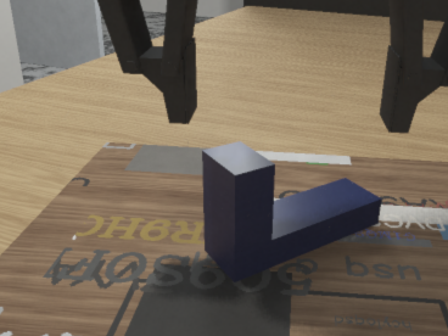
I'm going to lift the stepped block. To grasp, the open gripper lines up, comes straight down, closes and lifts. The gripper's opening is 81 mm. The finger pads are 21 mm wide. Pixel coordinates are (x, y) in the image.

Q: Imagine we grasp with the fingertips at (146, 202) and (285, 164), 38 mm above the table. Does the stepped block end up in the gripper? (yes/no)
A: yes
